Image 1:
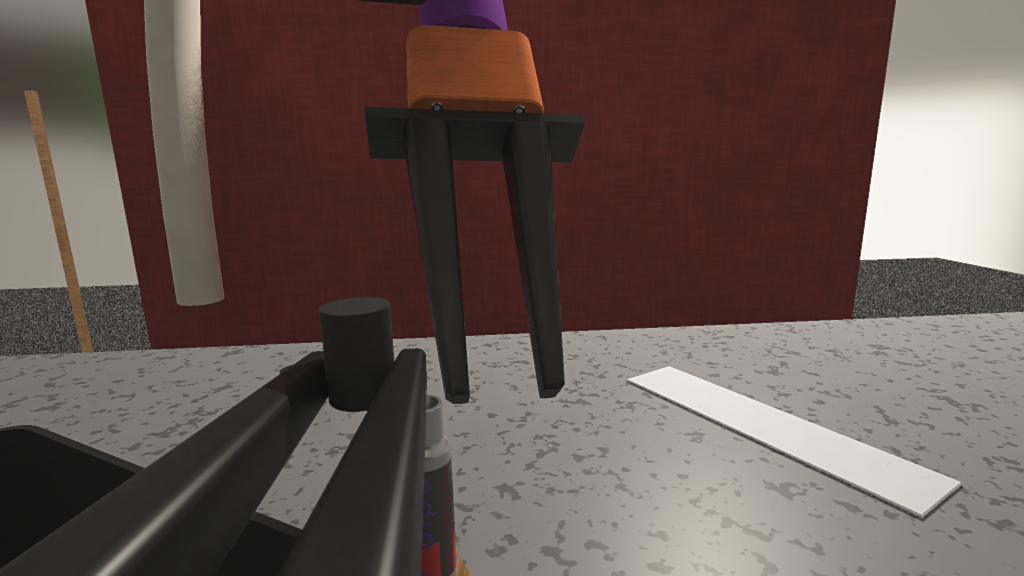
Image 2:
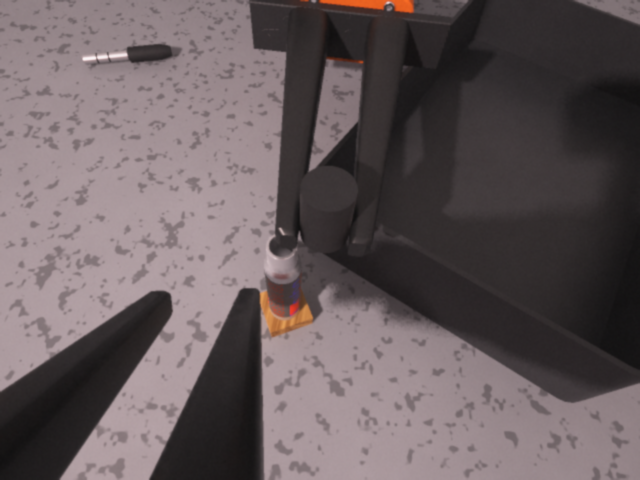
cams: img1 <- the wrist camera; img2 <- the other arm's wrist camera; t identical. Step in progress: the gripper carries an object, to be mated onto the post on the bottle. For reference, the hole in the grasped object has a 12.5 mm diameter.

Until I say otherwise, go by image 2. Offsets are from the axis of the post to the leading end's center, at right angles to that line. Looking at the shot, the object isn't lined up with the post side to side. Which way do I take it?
Left

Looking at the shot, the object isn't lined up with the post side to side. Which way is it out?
Right

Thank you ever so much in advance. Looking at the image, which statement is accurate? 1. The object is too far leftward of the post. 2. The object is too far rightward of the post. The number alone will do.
2

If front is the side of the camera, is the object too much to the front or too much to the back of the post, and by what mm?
Too much to the back, 3.4 mm.
